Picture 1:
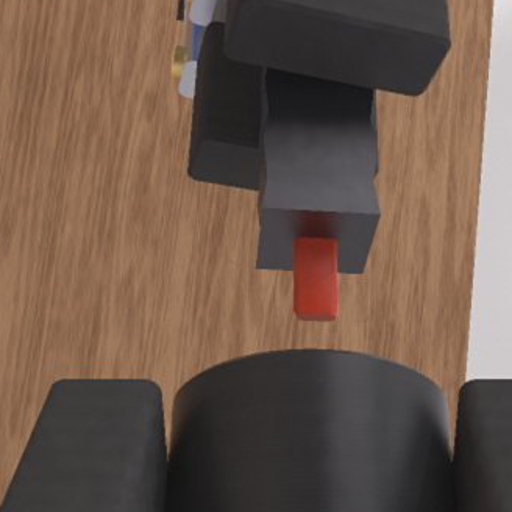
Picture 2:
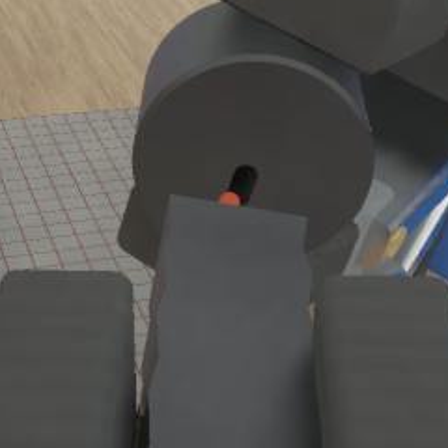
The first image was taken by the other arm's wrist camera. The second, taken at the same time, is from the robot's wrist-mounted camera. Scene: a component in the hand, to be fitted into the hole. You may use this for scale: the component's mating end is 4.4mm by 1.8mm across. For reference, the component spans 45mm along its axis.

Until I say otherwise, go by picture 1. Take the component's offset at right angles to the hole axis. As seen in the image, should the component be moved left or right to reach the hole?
Left

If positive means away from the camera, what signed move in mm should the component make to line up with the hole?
-2.3 mm

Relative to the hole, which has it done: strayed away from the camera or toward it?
away

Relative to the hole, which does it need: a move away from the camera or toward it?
toward
